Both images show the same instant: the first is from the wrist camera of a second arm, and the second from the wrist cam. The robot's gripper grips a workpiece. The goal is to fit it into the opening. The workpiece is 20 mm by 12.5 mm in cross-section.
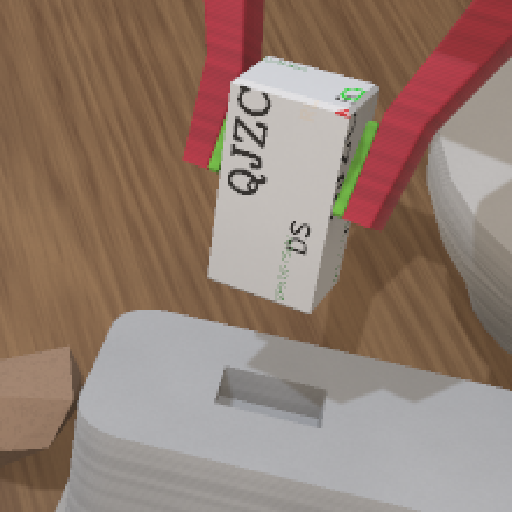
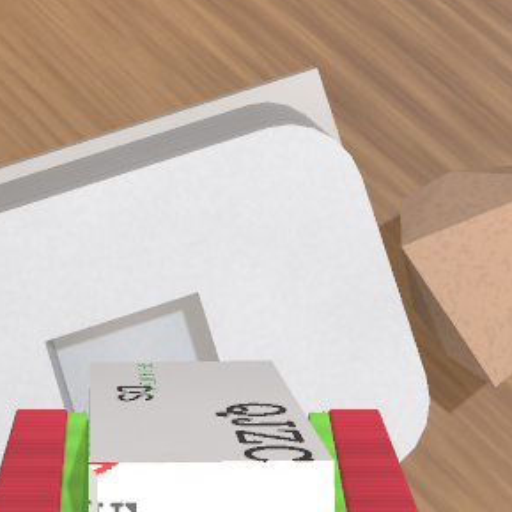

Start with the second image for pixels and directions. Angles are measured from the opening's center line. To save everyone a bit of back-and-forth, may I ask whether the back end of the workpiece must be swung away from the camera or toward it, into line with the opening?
Away
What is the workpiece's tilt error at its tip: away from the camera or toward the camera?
The tip is off by 4° away from the camera.
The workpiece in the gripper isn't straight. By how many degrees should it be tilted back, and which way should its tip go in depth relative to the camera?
4°, tip toward the camera
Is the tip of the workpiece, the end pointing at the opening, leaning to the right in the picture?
No
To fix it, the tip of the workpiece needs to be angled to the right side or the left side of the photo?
It needs to be angled to the right side.
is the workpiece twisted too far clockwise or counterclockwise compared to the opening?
clockwise
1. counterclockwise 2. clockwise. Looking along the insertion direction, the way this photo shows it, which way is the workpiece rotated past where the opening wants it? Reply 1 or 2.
2
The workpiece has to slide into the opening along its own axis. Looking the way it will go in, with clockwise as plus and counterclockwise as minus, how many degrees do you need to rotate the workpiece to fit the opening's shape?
-17°
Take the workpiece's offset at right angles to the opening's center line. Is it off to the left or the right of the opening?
right
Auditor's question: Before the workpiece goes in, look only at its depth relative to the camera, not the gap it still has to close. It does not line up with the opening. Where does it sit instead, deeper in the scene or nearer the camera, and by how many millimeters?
Nearer the camera, 1.4 mm
